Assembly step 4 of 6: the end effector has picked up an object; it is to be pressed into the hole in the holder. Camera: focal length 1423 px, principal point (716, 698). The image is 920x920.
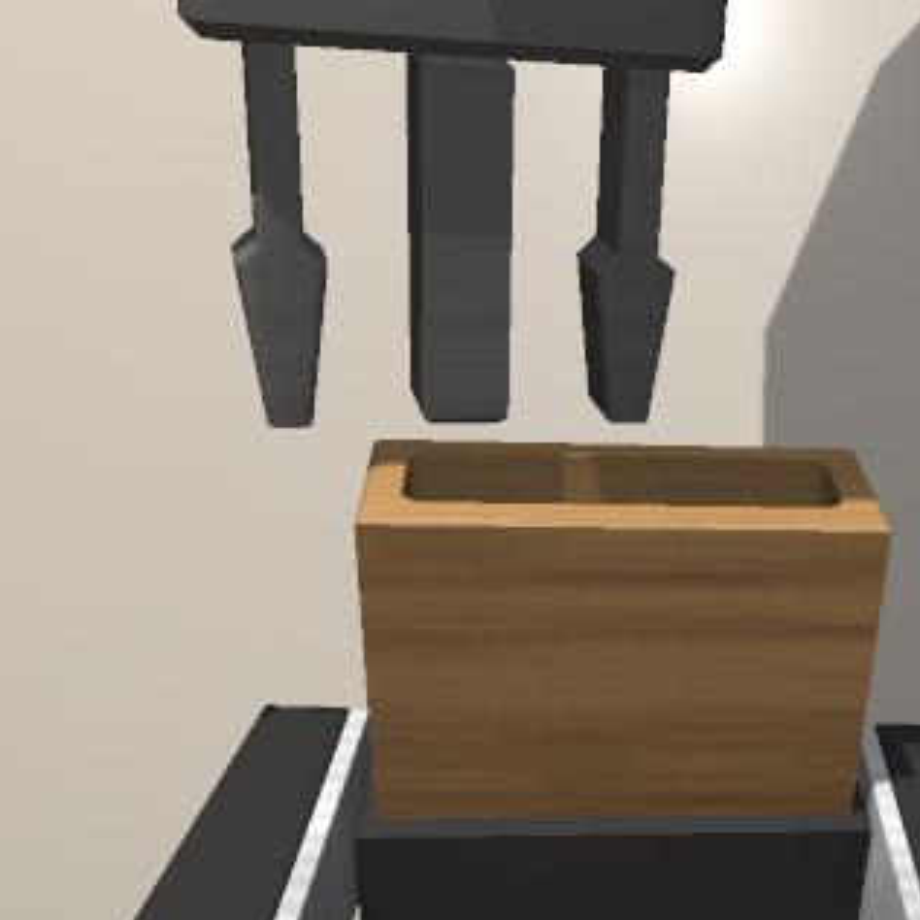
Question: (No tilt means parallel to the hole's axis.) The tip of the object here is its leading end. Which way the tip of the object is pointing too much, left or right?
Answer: It points too much to the left.
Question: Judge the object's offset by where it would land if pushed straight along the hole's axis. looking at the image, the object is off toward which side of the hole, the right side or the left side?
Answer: the left side
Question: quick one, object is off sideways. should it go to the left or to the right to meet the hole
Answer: to the right
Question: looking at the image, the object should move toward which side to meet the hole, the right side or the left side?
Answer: the right side
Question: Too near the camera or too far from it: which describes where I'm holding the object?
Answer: Too far from it.
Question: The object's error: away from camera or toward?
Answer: Away from the camera.
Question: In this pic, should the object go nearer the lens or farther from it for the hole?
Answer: Nearer
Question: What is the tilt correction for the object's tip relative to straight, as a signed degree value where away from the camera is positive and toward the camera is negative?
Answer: +4°
